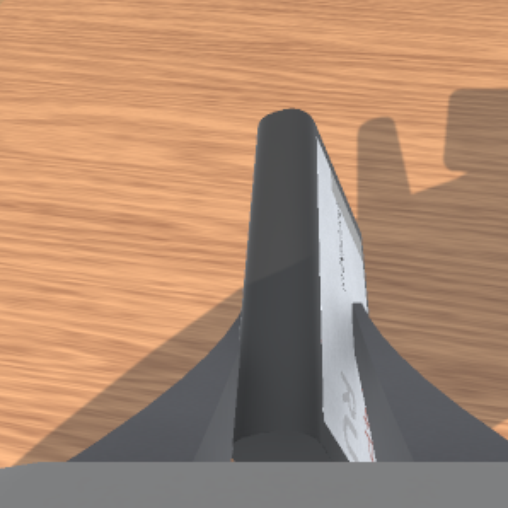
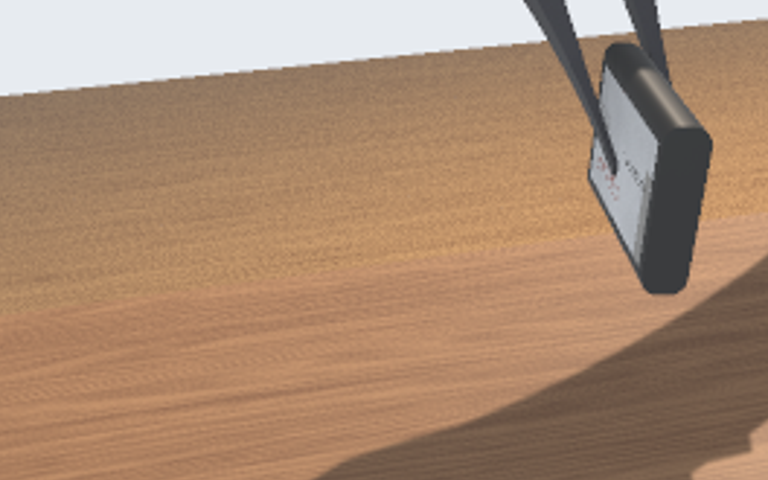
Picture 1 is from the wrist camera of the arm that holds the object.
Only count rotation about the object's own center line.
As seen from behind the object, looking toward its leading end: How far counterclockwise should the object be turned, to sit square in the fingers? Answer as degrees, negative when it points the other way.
-19

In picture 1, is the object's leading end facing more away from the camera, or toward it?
Away

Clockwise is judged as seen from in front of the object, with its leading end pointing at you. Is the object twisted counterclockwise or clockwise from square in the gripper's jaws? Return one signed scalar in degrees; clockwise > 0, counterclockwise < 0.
19

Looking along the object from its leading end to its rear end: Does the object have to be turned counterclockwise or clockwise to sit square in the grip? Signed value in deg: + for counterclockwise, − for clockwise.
19

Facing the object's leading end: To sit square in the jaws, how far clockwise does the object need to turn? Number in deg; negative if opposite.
-19
